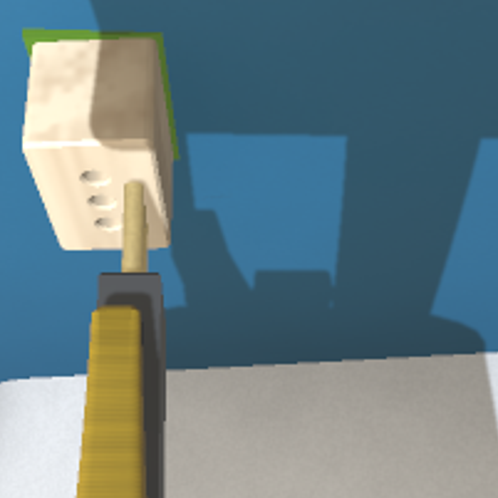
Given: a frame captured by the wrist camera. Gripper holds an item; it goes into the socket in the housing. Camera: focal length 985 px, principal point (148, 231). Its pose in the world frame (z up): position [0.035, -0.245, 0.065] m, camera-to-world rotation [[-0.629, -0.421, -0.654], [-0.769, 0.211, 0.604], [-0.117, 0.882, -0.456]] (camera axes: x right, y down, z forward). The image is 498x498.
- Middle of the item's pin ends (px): (136, 206)
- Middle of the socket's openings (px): (102, 202)
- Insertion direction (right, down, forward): [0.03, -0.88, 0.47]
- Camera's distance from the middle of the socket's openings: 10.8 cm
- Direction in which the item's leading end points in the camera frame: [0.01, -0.92, 0.39]
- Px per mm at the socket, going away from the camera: 4.5
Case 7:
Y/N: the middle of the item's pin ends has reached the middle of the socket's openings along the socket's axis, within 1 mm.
Yes
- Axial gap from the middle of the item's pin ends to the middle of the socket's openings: 0.6 mm
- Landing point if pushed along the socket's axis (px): (136, 201)
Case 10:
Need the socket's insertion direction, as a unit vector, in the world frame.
[0.05, 0.07, -1.00]
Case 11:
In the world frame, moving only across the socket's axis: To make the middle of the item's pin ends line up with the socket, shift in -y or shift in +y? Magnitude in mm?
+y, 3.2 mm
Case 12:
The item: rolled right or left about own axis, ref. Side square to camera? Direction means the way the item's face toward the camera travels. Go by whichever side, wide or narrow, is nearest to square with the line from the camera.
Left
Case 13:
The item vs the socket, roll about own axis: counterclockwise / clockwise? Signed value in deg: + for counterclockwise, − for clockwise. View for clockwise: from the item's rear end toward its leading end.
-3
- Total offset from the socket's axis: 3.8 mm
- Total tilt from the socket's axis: 5°
